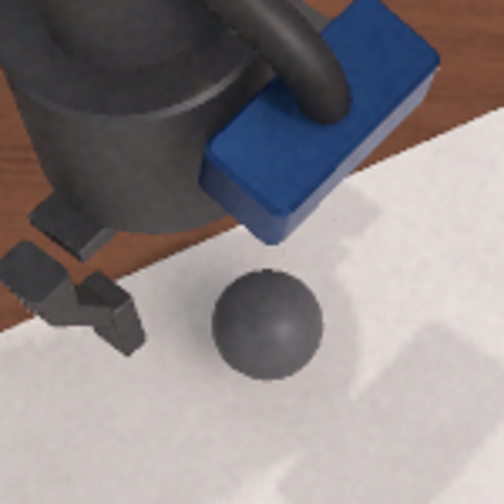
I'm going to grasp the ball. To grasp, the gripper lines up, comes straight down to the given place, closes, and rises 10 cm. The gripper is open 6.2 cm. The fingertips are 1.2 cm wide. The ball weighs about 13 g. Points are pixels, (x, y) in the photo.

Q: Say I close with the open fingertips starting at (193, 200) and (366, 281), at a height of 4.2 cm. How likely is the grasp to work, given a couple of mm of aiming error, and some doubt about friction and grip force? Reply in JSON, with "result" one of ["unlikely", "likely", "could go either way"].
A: {"result": "unlikely"}
